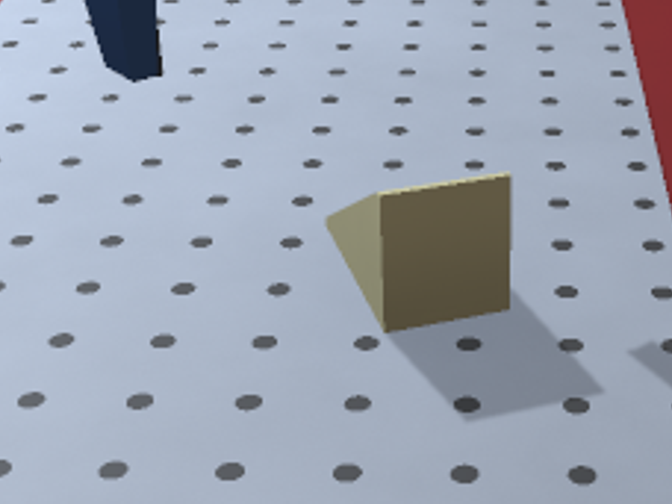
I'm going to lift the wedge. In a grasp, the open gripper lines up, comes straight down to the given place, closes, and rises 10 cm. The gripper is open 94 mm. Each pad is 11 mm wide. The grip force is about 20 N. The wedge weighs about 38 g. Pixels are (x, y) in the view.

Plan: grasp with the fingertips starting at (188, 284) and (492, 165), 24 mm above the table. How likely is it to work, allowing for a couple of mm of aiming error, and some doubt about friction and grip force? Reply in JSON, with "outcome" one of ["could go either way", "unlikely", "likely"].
{"outcome": "could go either way"}
